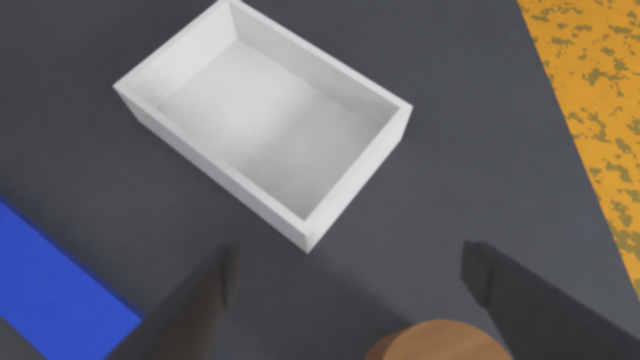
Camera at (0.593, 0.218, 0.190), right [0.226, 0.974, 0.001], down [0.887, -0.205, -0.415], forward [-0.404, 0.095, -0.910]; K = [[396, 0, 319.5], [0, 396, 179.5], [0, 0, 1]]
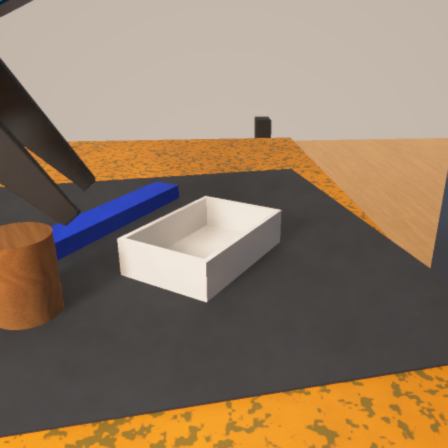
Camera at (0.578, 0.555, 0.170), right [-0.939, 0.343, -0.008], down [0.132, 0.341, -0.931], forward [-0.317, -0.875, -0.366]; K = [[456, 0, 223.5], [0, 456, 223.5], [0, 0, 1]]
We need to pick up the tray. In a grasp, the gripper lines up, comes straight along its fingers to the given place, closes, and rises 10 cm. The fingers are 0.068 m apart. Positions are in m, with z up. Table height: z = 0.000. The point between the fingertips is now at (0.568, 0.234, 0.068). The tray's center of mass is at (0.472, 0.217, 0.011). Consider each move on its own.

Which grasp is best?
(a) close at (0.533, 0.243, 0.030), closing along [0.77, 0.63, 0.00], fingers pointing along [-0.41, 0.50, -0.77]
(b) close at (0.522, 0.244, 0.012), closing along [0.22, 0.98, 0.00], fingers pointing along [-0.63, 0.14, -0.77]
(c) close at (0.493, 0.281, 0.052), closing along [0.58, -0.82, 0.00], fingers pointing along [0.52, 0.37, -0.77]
(a)

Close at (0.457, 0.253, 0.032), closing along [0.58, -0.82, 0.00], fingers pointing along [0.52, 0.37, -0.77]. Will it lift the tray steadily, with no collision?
Yes.

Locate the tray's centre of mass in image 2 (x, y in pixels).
(206, 245)

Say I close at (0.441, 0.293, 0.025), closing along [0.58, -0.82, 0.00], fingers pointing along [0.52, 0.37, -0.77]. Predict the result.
A finger hits the tray on the way in.

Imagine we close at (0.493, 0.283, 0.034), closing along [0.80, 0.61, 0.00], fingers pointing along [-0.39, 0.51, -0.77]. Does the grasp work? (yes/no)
no

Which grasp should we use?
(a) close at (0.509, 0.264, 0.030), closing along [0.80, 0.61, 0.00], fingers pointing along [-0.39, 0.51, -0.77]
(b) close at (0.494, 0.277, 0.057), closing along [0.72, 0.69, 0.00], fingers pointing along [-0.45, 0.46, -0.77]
(a)

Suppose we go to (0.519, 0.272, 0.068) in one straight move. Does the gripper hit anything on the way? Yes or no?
No

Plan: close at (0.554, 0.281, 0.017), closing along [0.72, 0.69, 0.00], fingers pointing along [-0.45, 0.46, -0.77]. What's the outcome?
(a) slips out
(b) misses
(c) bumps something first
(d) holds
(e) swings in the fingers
c

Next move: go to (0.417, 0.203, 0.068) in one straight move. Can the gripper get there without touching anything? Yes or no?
Yes
